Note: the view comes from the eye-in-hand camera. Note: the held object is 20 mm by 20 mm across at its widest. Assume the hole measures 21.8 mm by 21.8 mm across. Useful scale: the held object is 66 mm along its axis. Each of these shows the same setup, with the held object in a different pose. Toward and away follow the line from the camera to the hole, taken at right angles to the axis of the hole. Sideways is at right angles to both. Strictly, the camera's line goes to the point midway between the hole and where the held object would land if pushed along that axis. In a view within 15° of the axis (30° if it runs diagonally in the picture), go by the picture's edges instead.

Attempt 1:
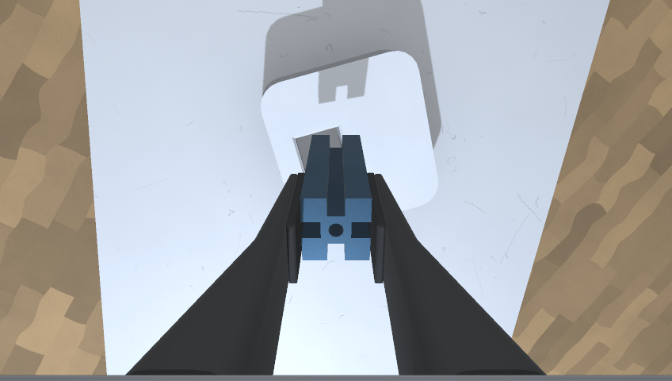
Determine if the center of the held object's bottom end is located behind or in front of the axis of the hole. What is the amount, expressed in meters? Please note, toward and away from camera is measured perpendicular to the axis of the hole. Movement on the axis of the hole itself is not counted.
0.004 m in front

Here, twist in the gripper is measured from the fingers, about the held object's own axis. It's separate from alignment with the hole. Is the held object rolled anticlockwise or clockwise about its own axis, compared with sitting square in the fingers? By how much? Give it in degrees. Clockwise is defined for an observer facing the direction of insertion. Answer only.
0°

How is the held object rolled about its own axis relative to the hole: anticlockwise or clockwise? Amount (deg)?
14° clockwise

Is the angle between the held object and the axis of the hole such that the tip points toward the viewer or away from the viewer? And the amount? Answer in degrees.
0°
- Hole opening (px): (323, 154)

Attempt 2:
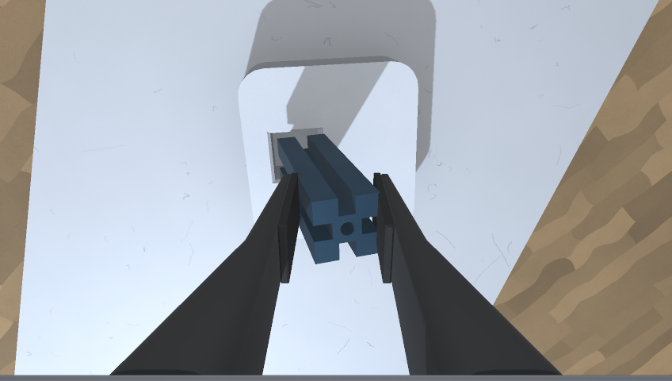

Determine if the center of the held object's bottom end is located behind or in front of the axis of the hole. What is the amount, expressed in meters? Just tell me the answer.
0.001 m in front

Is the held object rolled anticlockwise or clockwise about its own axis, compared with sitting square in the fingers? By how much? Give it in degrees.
2° anticlockwise

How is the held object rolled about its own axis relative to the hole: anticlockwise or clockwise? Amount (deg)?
1° clockwise
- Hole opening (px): (297, 156)

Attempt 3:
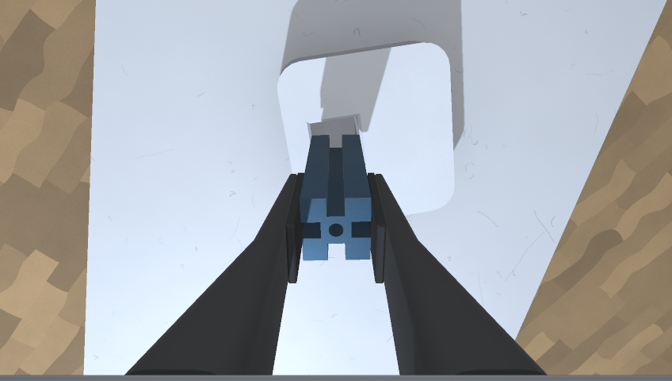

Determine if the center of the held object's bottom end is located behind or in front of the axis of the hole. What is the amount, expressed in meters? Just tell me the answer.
0.002 m behind

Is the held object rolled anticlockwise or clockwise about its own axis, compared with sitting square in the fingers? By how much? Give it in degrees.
1° anticlockwise

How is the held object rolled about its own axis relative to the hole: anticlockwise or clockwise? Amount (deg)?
7° clockwise

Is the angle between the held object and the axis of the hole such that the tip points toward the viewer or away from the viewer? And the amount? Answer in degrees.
0°
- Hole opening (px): (337, 143)

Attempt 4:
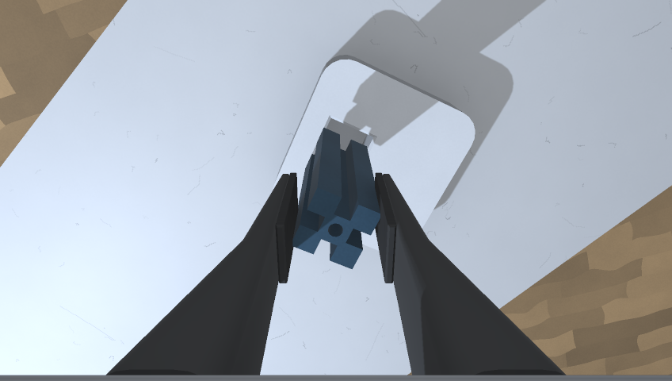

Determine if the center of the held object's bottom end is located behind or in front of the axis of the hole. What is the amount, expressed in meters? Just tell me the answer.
0.002 m in front

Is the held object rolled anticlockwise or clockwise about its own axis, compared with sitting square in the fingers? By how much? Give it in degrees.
24° clockwise

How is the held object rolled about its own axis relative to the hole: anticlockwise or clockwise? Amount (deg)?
0°

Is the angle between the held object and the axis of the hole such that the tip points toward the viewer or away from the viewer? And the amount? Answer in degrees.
1° toward
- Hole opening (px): (342, 149)

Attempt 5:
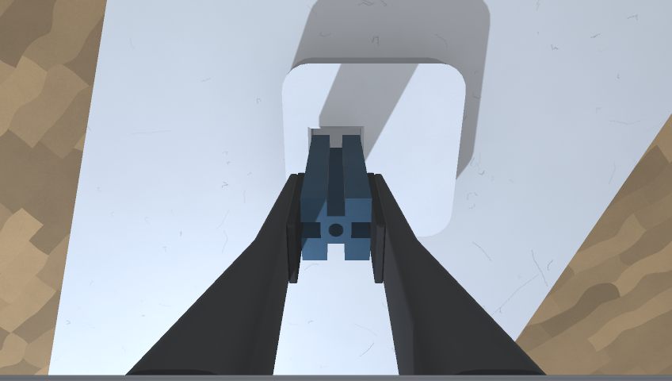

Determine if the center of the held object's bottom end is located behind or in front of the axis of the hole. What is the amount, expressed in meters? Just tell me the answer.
0.000 m

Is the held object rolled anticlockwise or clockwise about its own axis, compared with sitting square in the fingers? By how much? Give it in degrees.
0°

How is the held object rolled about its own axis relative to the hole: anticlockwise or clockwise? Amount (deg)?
0°

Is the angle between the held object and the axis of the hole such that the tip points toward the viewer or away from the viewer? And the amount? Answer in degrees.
0°
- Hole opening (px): (336, 153)

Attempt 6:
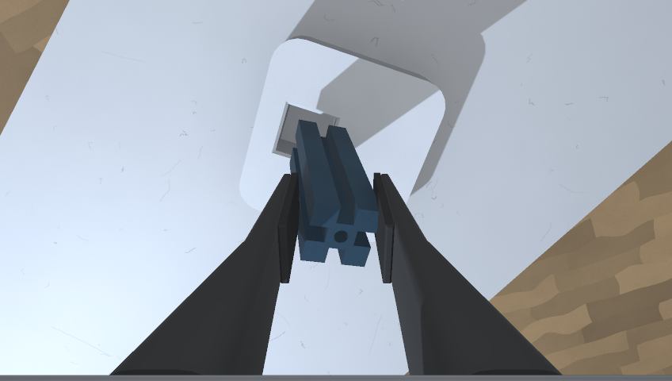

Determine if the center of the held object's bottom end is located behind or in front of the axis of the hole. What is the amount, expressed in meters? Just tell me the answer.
0.001 m behind

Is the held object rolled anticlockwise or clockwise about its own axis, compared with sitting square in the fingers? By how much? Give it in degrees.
14° clockwise

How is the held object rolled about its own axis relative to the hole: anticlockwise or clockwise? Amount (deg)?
5° anticlockwise

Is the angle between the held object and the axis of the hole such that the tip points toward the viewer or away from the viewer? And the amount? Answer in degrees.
5° toward
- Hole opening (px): (305, 135)

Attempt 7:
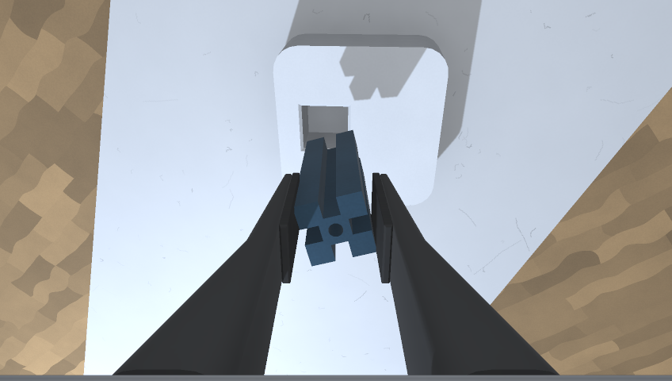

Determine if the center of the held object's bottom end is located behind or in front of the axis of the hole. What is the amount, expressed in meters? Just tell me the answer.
0.001 m behind

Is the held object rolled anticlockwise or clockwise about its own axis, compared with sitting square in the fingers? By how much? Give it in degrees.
14° anticlockwise

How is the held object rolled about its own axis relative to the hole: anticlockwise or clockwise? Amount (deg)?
14° anticlockwise

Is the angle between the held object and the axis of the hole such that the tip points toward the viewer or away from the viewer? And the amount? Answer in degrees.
10° away
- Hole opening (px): (324, 128)
